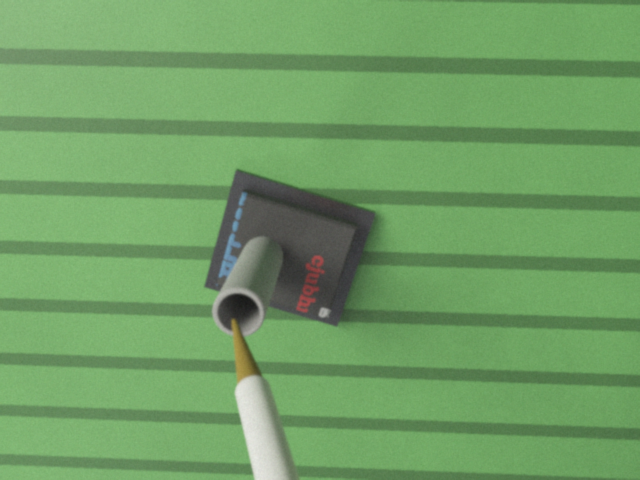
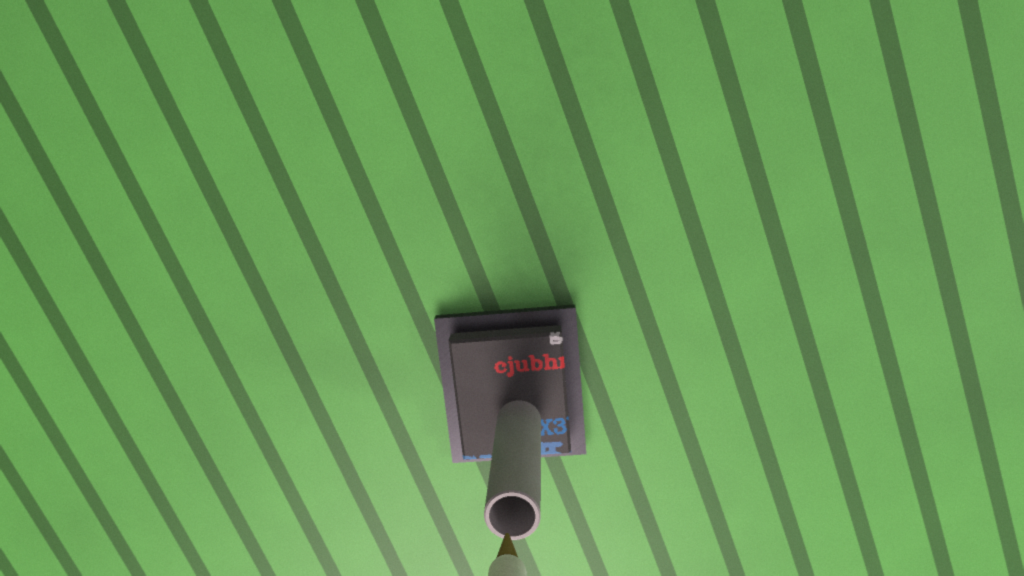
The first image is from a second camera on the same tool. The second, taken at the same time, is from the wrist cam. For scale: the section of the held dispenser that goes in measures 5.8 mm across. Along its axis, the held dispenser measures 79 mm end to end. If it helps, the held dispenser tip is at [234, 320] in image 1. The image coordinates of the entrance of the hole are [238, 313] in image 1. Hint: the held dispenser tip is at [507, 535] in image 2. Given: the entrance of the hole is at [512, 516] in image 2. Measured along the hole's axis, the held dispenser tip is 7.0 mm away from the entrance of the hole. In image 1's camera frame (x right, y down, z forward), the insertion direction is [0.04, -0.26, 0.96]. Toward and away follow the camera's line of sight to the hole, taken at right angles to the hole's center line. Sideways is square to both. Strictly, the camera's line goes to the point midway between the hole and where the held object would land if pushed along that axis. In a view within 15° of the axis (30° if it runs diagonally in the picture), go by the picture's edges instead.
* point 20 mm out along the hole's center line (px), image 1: [223, 347]
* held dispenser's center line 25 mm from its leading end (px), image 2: [507, 571]
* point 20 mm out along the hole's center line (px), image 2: [508, 573]
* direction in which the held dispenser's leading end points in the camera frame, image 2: [-0.01, 0.08, 1.00]
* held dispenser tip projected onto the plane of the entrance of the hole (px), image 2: [508, 517]
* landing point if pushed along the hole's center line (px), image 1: [238, 310]
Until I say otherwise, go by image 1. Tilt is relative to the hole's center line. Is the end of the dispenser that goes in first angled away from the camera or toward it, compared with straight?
toward
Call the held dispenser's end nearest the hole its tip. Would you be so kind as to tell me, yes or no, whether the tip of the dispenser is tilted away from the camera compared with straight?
No
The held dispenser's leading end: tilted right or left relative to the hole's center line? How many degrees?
left, 20.0°
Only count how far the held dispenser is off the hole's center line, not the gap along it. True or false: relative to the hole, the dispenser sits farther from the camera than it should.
False
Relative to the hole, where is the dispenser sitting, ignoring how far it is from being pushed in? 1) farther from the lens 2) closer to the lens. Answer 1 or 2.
2
